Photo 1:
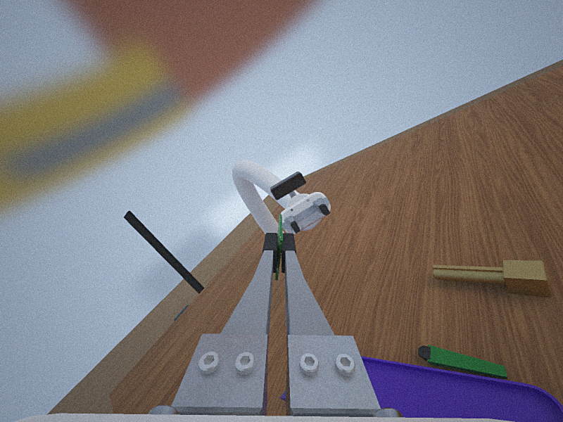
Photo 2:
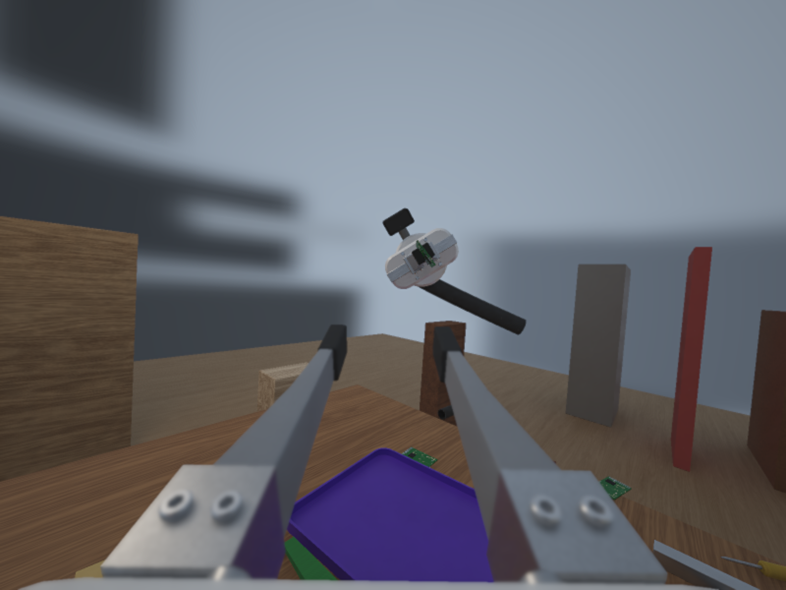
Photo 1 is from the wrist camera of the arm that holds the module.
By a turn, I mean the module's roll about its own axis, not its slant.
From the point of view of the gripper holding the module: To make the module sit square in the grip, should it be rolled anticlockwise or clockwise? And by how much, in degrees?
anticlockwise, 6°
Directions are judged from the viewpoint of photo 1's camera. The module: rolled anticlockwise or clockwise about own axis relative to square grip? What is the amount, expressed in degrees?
clockwise, 6°
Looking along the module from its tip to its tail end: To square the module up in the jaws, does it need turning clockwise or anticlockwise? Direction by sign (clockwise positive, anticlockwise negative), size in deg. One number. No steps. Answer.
+6
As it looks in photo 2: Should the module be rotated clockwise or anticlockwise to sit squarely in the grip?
clockwise
